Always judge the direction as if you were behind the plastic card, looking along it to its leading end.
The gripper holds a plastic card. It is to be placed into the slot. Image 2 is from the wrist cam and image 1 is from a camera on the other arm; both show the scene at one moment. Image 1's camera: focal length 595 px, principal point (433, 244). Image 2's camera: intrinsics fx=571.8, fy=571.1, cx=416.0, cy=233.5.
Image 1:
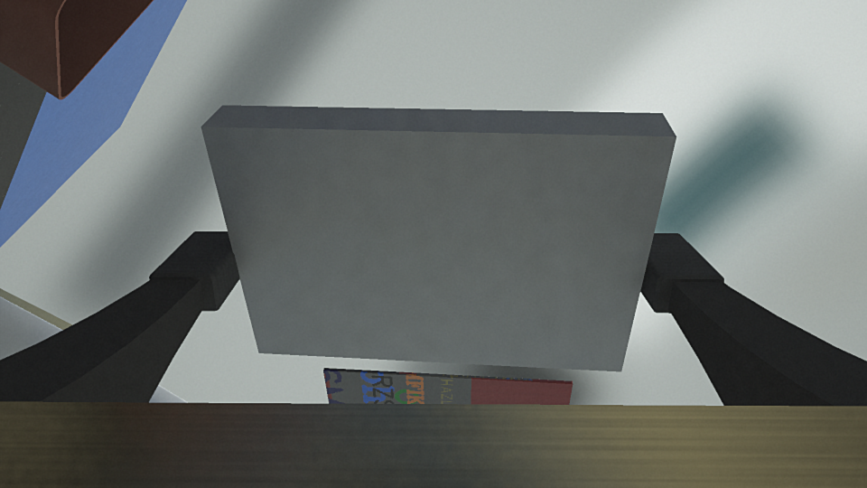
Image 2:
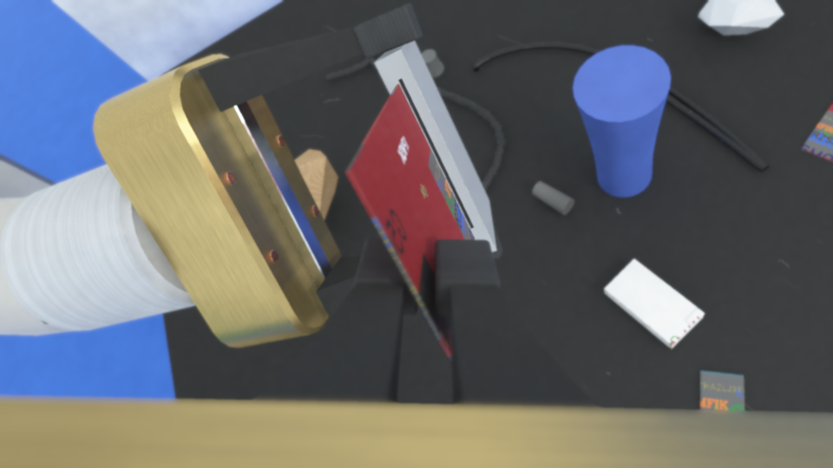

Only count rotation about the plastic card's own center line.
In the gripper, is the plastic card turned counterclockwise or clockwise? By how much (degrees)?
counterclockwise, 27 degrees
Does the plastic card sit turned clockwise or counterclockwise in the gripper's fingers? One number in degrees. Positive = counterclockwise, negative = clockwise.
27
